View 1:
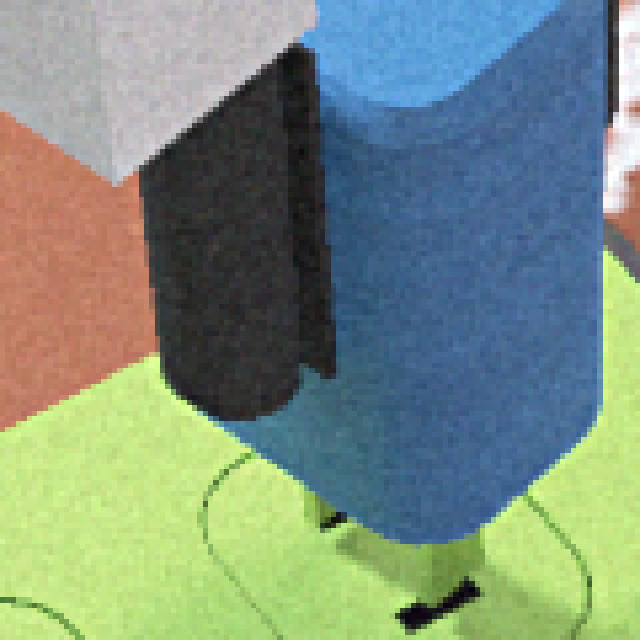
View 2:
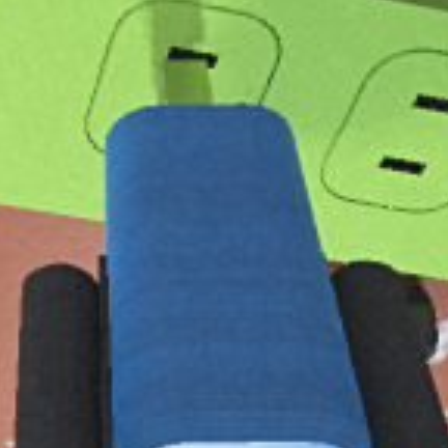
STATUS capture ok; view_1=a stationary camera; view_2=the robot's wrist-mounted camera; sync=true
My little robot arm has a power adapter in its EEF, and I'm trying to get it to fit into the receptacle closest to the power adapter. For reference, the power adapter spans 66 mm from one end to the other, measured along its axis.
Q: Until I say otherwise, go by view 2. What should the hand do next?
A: Twist the power adapter 14.1 degrees clockwise, as seen from its back end. Then guide it straight in.
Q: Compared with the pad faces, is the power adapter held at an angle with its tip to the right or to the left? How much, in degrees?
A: 0.0 degrees
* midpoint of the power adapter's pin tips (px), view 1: [394, 543]
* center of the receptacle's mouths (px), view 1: [395, 553]
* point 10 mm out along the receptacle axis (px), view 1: [394, 476]
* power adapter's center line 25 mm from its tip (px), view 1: [383, 340]
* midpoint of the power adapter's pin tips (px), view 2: [182, 97]
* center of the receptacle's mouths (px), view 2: [180, 91]
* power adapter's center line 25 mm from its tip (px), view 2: [198, 219]
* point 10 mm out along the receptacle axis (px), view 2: [185, 134]
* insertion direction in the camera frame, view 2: [0.02, -0.61, 0.79]
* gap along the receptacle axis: 1 mm
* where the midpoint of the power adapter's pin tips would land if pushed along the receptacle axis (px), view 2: [181, 90]
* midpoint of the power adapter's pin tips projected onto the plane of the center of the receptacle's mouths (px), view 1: [394, 554]
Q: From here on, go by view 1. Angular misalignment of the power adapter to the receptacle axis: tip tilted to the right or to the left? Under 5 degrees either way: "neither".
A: neither
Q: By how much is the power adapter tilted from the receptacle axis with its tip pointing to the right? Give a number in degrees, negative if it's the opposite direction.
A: 1.3
